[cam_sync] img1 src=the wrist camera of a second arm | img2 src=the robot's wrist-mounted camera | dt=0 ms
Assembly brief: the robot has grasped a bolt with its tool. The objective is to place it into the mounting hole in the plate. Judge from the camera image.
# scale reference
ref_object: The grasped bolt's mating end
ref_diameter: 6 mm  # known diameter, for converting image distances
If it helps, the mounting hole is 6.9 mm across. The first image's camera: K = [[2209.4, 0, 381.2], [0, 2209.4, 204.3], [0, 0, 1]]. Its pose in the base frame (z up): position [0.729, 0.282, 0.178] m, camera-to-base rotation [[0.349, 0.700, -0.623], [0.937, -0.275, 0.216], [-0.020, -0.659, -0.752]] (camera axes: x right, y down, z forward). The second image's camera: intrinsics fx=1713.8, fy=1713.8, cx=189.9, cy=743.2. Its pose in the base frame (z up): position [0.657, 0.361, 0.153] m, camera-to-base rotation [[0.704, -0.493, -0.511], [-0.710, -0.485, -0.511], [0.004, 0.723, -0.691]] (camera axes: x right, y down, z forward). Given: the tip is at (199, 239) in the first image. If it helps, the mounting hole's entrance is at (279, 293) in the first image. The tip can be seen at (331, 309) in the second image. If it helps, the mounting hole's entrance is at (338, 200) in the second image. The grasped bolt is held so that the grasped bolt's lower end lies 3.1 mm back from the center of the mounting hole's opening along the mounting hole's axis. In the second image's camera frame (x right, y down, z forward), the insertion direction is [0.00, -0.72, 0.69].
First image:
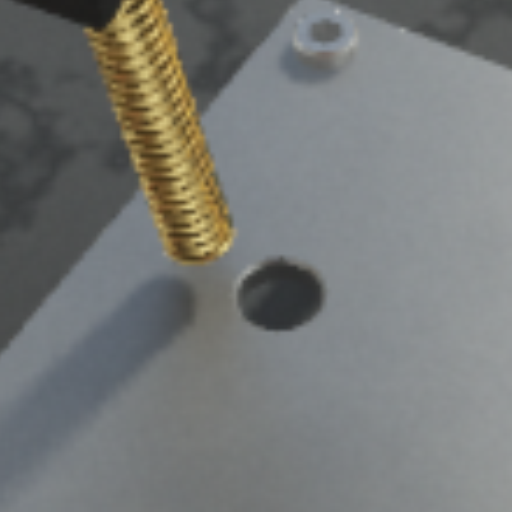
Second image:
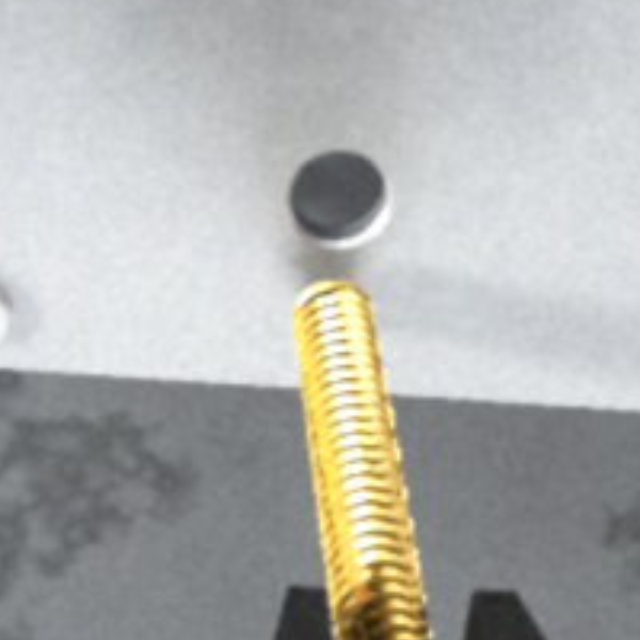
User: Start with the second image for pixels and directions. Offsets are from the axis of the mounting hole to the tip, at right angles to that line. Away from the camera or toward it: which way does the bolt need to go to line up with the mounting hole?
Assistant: toward
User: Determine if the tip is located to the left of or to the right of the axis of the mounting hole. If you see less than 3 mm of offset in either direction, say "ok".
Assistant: ok
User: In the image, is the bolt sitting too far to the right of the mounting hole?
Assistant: No
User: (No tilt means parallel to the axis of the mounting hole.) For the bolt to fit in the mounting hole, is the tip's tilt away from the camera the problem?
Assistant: No
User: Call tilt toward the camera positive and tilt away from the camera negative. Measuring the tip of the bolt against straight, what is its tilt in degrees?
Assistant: +8°
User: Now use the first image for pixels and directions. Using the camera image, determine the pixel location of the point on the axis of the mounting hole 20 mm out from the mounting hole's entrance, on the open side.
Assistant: (264, 121)
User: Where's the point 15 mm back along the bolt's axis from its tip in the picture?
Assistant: (155, 110)
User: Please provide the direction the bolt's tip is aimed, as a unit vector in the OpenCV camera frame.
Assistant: [0.16, 0.66, 0.74]
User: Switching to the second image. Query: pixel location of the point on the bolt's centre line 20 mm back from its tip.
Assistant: (362, 508)
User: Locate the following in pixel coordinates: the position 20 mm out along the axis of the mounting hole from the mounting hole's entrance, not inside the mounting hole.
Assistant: (358, 359)
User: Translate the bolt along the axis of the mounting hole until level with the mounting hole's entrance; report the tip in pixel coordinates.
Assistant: (329, 287)
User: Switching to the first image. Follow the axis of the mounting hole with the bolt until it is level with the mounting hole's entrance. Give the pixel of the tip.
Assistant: (202, 264)
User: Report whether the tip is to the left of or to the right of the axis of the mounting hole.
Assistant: left
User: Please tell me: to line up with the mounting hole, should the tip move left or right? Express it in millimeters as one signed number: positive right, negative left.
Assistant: +5.8
